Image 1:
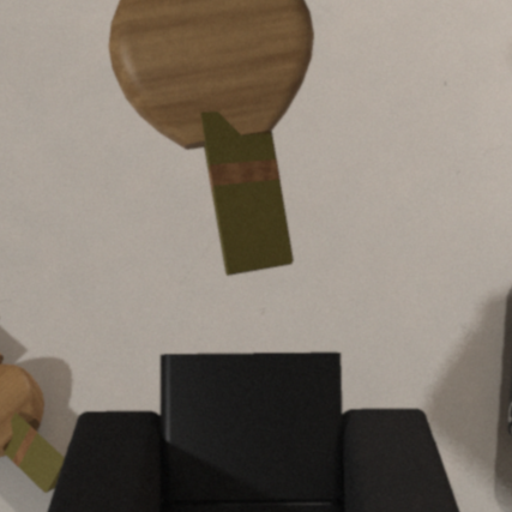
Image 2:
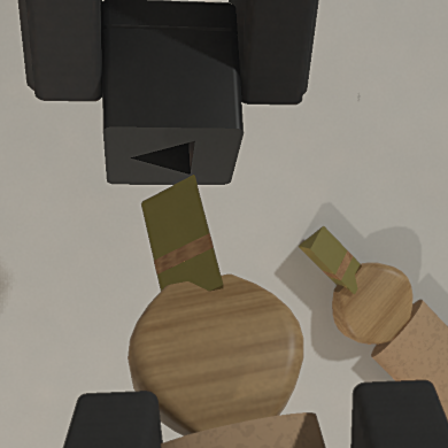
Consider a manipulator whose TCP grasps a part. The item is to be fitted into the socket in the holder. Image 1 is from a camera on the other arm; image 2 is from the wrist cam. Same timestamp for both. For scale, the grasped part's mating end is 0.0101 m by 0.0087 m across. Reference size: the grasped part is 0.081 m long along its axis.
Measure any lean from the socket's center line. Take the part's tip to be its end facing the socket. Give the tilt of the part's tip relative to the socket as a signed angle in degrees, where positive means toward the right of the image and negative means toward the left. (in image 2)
-9.7°
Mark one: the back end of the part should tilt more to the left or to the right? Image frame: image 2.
left
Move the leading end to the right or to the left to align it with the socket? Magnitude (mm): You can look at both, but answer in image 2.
Left, 0.5 mm
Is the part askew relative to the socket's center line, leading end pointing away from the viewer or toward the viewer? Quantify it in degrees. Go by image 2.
Away, 10.1 deg
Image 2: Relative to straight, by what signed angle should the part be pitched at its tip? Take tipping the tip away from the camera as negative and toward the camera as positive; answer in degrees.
+10.1°
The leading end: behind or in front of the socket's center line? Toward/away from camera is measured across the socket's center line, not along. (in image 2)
In front
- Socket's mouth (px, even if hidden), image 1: (250, 360)
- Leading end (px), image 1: (249, 271)
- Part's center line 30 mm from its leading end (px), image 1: (209, 36)
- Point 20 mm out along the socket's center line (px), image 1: (248, 217)
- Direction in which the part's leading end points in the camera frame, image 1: [0.17, 0.98, 0.06]
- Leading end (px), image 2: (176, 195)
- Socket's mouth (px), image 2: (171, 158)
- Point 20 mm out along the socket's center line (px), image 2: (176, 268)
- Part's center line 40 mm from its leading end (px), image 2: (234, 429)
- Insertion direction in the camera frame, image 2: [-0.06, -0.97, 0.24]
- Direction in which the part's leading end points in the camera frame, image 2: [-0.23, -0.89, 0.38]
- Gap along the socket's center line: 10.7 mm
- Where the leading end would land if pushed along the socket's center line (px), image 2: (174, 134)
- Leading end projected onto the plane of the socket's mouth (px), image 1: (250, 354)
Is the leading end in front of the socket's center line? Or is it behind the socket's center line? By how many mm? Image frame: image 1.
In front, 8.1 mm
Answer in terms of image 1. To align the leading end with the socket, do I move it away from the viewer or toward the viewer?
Away
